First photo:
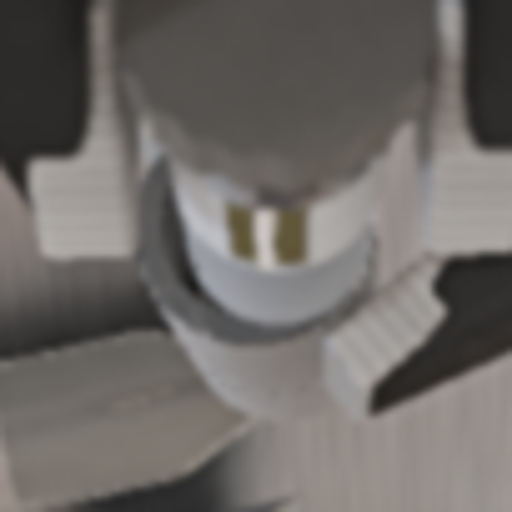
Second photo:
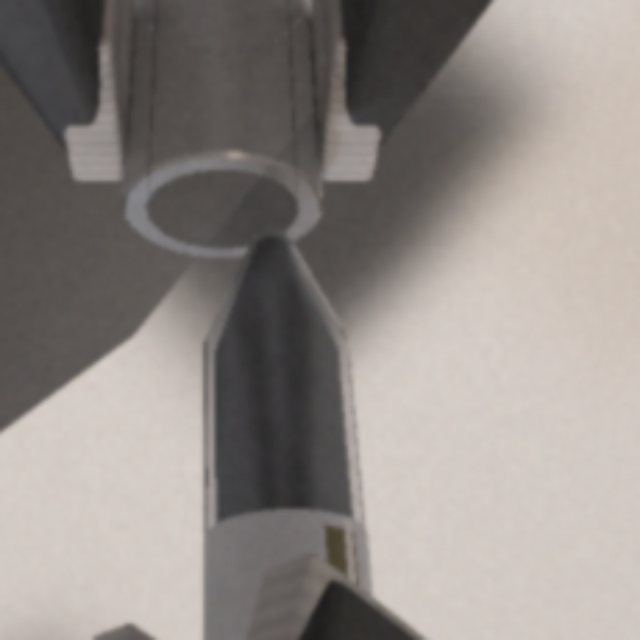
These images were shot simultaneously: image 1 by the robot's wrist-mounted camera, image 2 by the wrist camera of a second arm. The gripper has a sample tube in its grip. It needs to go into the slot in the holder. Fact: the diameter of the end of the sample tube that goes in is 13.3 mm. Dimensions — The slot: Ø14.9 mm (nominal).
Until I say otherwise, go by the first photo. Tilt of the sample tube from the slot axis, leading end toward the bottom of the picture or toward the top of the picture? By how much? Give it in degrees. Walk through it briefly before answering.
Leading end at (279, 271)
50 mm back along its center line: (277, 59)
If it were straight, that would be at (227, 83)
The difference has a component of 22.7 px toward the top of the picture
At about 18.05 px/mm, that's 22.7 / 18.05 = 1.3 mm
Its rear end leans asin(1.3 / 50) = 1° that way, so its leading end points toward the bottom of the picture
Answer: 1° down
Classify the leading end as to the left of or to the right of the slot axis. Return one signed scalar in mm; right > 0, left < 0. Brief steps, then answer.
Leading end at (279, 271), slot at (253, 224)
Gap along the axis ≈ 2.3 mm
Pushed straight in, it lands at (281, 276)
Its miss has a component of 27.4 px right
Scale that way ≈ 12.63 px/mm
Offset = 27.4 / 12.63 = 2.2 mm
Answer: +2.2
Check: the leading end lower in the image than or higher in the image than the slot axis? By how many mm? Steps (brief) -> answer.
Leading end at (279, 271), slot at (253, 224)
Gap along the axis ≈ 2.3 mm
Pushed straight in, it lands at (281, 276)
Its miss has a component of 52.7 px toward the bottom of the picture
Scale that way ≈ 12.37 px/mm
Offset = 52.7 / 12.37 = 4.3 mm
Answer: 4.3 mm lower
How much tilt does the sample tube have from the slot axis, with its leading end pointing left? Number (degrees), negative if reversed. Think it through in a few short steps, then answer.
Leading end at (279, 271)
50 mm back along its center line: (277, 59)
If it were straight, that would be at (227, 83)
The difference has a component of 49.6 px right
At about 18.77 px/mm, that's 49.6 / 18.77 = 2.6 mm
Its rear end leans asin(2.6 / 50) = 3° that way, so its leading end points left
Answer: +3
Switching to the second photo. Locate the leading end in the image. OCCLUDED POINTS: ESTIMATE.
(270, 237)
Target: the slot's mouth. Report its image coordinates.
(222, 211)
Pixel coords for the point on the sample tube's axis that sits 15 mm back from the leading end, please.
(277, 378)
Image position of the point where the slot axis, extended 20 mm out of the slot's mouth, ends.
(222, 407)
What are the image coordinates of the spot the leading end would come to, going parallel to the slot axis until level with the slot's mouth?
(270, 216)
